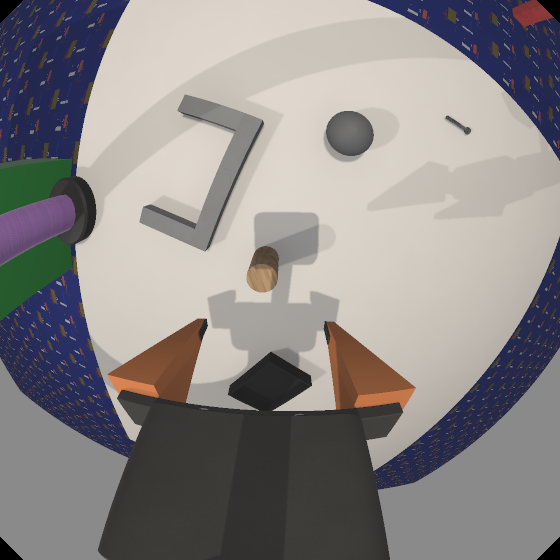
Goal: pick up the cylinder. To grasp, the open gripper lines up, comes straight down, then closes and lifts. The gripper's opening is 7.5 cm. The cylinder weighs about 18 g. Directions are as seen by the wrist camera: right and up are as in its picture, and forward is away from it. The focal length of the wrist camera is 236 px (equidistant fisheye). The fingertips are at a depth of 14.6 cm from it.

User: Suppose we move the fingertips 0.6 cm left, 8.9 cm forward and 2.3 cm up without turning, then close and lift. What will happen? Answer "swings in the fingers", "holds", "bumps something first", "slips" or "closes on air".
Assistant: slips

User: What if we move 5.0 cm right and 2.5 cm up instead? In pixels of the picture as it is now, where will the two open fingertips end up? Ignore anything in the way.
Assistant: (284, 283) and (395, 284)

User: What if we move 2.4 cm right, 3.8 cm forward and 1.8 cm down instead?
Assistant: (251, 336) and (343, 336)

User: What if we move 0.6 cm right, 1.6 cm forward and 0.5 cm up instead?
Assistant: (222, 311) and (328, 313)
